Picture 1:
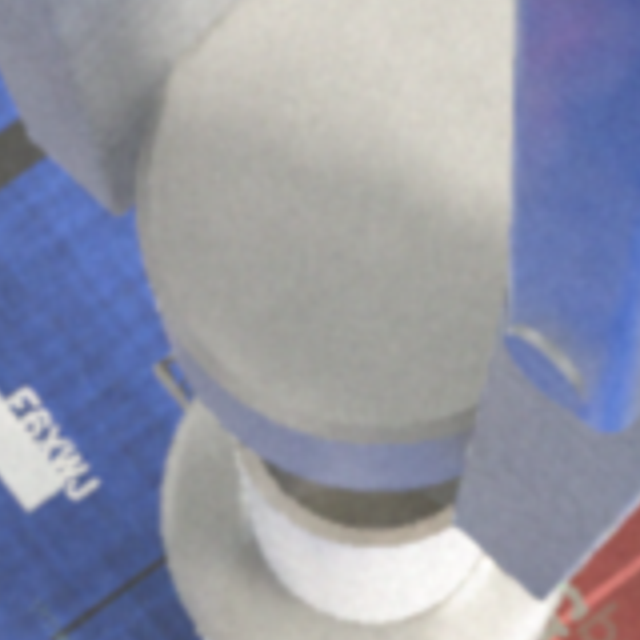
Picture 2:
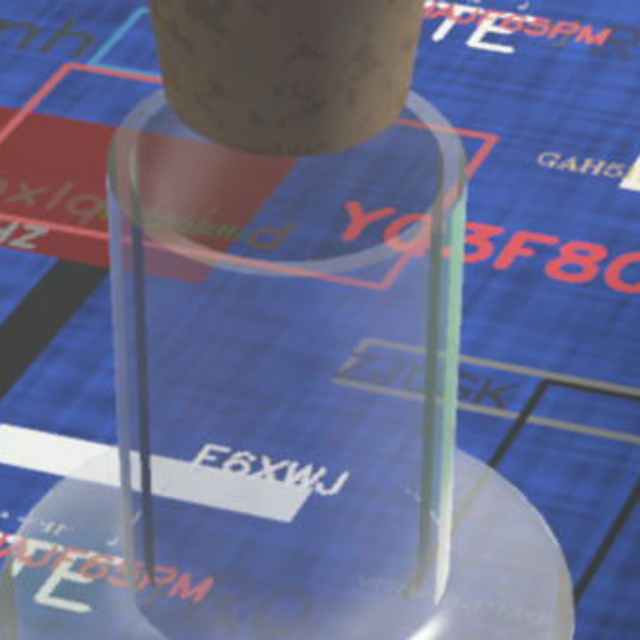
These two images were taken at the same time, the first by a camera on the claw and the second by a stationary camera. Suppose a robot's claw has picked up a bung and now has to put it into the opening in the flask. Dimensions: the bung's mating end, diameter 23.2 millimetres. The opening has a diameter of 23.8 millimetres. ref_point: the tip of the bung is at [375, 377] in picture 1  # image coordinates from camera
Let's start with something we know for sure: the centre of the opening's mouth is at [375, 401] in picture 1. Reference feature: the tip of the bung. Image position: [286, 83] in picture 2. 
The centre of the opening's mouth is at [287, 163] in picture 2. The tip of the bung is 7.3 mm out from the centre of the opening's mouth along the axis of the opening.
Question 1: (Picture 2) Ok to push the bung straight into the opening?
Yes. It's lined up and straight, so guide it straight in.
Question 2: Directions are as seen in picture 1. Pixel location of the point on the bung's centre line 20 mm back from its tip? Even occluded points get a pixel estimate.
[378, 300]
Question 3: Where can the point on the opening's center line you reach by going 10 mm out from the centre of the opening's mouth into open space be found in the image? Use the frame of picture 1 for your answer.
[376, 368]
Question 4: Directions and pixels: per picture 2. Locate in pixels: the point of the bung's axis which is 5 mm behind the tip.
[286, 26]
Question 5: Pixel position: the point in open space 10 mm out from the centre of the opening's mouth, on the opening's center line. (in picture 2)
[287, 53]
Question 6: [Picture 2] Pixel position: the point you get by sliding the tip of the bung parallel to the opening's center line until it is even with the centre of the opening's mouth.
[286, 163]
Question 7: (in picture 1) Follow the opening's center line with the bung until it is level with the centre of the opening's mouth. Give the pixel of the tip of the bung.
[374, 400]
